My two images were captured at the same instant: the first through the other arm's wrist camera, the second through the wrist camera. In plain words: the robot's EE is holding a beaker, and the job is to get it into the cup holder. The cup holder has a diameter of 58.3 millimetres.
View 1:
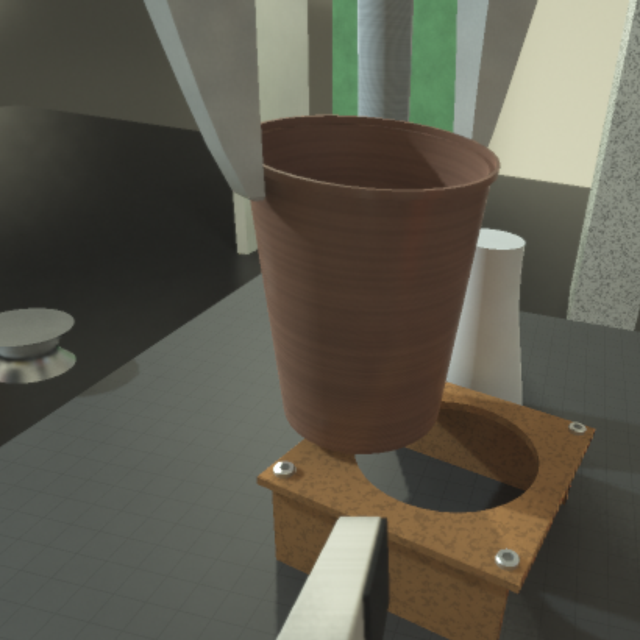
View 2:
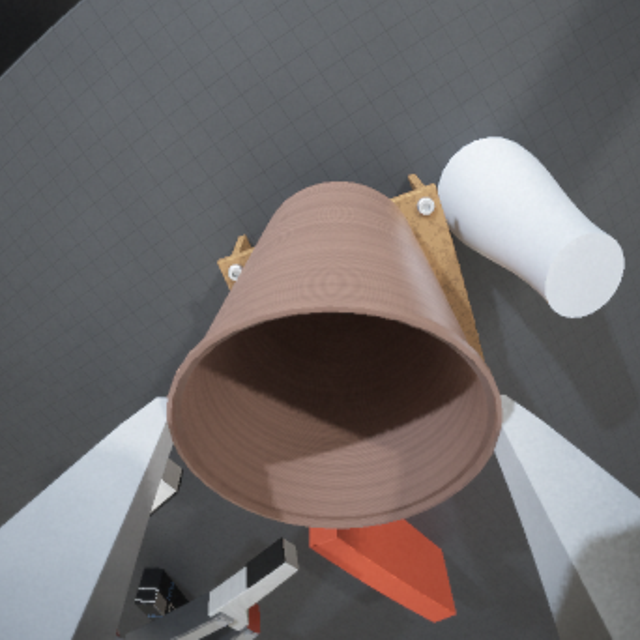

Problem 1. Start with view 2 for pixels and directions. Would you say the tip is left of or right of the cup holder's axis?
left
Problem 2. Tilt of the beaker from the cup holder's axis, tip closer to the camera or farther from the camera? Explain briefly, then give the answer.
If it were straight, the beaker would be seen about 23° from end-on
It's seen about 27° from end-on
Its tail end leans 27 - 23 = 4° farther from the camera, so its tip points closer to the camera
Answer: closer
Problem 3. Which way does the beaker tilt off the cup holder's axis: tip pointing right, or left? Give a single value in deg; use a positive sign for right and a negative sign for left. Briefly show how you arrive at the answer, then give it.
Tip at (338, 253)
50 mm back along its center line: (336, 346)
If it were straight, that would be at (348, 334)
The difference has a component of 13.9 px left
At about 4.13 px/mm, that's 13.9 / 4.13 = 3.4 mm
Its tail end leans asin(3.4 / 50) = 4° that way, so its tip points right
Answer: 4
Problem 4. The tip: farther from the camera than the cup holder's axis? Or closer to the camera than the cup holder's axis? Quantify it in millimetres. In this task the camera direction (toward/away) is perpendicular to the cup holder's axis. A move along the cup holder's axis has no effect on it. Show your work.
View 2: tip at (338, 253), cup holder at (364, 322)
View 1: tip at (362, 402), cup holder at (447, 449)
Let g be the gap along the axis, d the offset away from view 2's camera, and s the offset to the right in view 2
s ≈ -5.0 mm
In view 2 it looks -24.2 mm out along the axis: 0.52 g + 0.85 d + 0.02 s = -24.2
In view 1 it looks 12.1 mm out along the axis: 0.81 g - 0.31 d + 0.49 s = 12.1
Solving: g = 5.8 mm, d = -31.9 mm
Answer: closer, 31.9 mm
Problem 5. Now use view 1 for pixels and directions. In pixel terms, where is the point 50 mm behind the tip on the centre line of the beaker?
(367, 262)
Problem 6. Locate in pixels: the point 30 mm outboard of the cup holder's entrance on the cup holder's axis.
(457, 366)
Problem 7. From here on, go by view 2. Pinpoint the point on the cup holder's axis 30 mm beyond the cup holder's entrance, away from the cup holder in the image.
(372, 370)
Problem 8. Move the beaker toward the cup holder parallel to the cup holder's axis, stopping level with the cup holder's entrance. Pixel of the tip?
(338, 246)
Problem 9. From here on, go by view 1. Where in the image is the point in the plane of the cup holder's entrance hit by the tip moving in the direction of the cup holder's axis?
(362, 417)
